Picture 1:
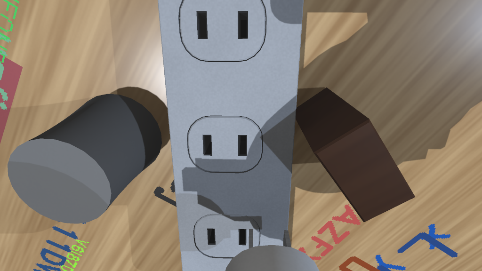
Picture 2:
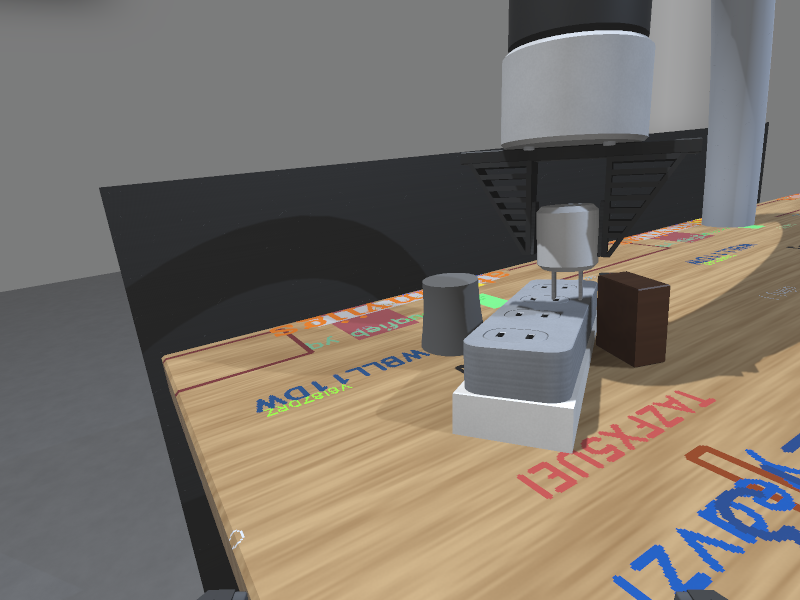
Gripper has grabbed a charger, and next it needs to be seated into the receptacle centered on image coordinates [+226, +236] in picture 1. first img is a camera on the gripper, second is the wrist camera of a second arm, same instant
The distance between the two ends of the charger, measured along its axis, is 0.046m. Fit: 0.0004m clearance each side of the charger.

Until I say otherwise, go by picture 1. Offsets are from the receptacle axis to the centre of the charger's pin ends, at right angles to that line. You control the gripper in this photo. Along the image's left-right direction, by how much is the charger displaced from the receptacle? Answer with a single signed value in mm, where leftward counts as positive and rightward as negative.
-16.0 mm

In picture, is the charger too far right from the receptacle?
Yes

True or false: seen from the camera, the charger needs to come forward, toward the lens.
False
